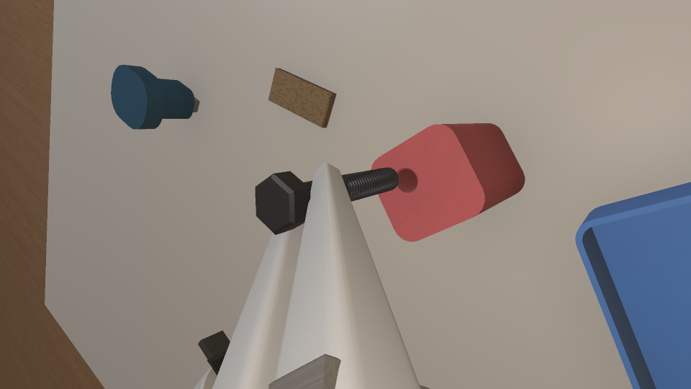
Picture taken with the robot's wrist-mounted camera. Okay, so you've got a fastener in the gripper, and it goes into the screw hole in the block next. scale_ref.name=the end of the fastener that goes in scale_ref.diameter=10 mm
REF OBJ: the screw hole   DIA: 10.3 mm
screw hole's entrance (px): (405, 181)
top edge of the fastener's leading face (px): (386, 167)
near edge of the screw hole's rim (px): (416, 178)
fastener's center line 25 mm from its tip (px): (353, 186)
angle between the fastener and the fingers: 49 deg
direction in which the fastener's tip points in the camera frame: [0.59, -0.14, 0.80]
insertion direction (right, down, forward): [0.59, -0.14, 0.80]
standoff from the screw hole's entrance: 11.5 mm
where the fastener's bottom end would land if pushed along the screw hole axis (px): (402, 175)
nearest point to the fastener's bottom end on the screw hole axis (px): (392, 184)
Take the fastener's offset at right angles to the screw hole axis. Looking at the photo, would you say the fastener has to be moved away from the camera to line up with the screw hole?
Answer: No
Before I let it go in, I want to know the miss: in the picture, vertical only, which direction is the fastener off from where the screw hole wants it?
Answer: Up
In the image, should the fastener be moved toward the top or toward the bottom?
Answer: Bottom
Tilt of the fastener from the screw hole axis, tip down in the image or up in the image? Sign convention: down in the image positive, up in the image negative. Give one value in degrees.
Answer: 0
